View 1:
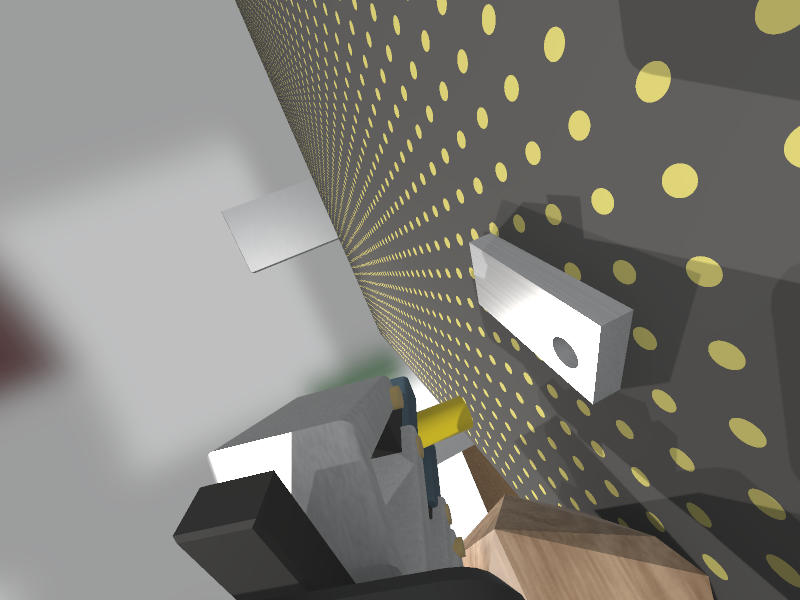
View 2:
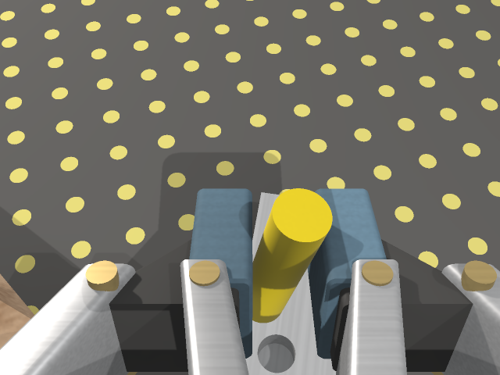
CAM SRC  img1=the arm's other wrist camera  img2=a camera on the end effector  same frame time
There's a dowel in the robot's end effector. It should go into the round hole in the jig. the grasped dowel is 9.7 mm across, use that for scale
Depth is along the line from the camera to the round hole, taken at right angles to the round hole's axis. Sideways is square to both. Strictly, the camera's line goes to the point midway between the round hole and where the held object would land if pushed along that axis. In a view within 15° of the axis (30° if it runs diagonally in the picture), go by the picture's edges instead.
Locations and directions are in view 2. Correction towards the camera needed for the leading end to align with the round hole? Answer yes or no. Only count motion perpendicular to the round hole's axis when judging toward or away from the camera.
yes

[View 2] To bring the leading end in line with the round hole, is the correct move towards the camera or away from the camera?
towards

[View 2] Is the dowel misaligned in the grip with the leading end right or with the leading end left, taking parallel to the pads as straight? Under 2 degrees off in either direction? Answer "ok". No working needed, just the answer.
left

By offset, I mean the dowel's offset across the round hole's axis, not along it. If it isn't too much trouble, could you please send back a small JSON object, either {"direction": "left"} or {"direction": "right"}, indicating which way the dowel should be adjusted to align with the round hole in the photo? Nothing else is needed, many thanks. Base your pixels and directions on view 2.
{"direction": "right"}

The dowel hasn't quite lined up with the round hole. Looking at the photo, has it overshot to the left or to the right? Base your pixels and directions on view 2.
It has overshot to the left.

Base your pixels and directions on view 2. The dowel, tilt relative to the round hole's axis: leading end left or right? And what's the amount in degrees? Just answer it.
8 degrees left
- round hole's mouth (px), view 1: (564, 352)
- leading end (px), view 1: (464, 412)
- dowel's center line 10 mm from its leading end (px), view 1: (433, 424)
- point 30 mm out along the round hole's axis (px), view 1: (478, 397)
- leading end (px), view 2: (262, 301)
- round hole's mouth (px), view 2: (276, 353)
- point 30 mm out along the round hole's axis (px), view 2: (282, 317)
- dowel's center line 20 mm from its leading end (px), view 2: (279, 265)
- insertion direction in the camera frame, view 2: [0.00, 0.54, 0.84]
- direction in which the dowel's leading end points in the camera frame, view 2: [-0.14, 0.53, 0.84]
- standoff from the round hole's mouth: 35 mm
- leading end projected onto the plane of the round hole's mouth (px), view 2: (259, 346)
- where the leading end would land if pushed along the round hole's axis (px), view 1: (561, 361)

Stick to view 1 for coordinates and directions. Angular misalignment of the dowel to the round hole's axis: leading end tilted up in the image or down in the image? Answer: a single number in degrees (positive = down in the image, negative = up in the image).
5

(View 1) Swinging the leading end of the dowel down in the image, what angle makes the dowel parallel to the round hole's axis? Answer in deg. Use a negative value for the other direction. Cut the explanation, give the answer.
-5

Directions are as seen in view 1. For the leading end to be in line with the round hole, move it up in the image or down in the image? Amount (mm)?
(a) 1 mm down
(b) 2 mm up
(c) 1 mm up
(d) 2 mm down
b

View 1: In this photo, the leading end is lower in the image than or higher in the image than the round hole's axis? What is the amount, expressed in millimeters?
2 mm lower
